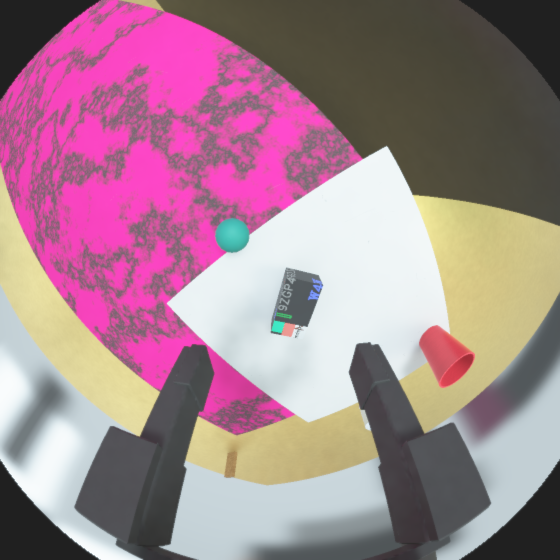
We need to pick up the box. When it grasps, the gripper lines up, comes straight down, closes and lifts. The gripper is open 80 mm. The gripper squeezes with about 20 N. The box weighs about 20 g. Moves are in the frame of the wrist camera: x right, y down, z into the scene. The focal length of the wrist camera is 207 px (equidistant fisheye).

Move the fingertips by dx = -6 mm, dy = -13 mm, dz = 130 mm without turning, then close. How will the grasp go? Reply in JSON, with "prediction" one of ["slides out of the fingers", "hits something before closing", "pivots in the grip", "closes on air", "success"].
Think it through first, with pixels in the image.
Open fingertips: [241, 308] and [310, 307]
Their height above the table: 14 mm
Way in: a finger hits the box at [313, 304].
Answer: {"prediction": "hits something before closing"}
